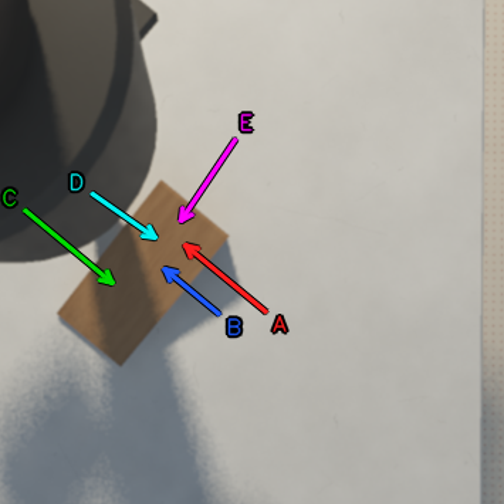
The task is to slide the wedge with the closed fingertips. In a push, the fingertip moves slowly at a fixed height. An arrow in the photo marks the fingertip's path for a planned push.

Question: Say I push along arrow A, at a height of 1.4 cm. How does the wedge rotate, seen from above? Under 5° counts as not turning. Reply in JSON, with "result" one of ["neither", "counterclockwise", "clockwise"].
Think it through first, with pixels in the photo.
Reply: The push goes from (265, 311) to (185, 245).
In the photo, it goes mostly left.
The center of mass is at (154, 259).
The push's line passes above the center of mass.
Pushing left, above the center of mass, turns it counterclockwise.
Answer: {"result": "counterclockwise"}
